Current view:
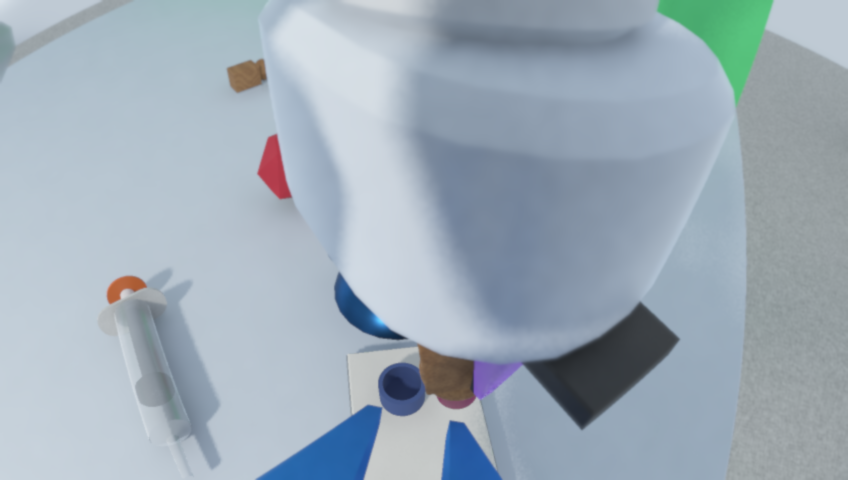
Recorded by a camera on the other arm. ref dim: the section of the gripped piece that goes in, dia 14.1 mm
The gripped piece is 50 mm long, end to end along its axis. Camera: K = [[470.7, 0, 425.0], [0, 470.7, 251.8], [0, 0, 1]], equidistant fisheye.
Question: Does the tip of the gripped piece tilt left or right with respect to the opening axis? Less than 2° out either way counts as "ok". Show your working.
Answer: Tip at (456, 390)
20 mm back along its center line: (455, 362)
If it were straight, that would be at (461, 360)
The difference has a component of 6.5 px left
At about 3.4 px/mm, that's 6.5 / 3.4 = 1.9 mm
Its tail end leans asin(1.9 / 20) = 5° that way, so its tip points right
So: Right
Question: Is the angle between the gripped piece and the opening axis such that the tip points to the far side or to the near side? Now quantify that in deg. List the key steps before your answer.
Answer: If it were straight, the gripped piece would be seen about 27° from end-on
It's seen about 25° from end-on
Its tail end leans 27 - 25 = 2° to the near side, so its tip points to the far side
So: Far side, 2°
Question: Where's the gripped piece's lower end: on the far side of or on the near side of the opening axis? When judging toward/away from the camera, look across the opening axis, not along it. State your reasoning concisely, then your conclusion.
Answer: Tip at (456, 390), opening at (401, 383)
Gap along the axis ≈ 27.9 mm
Pushed straight in, it lands at (450, 423)
Its miss has a component of 37.5 px to the near side
Scale that way ≈ 2.3 px/mm
Offset = 37.5 / 2.3 = 16.3 mm
So: Near side
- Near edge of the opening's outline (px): (400, 400)
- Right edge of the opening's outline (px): (421, 384)
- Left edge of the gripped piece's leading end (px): (436, 390)
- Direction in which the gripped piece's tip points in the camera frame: [0.07, 0.67, 0.74]
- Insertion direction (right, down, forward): [-0.02, 0.69, 0.72]
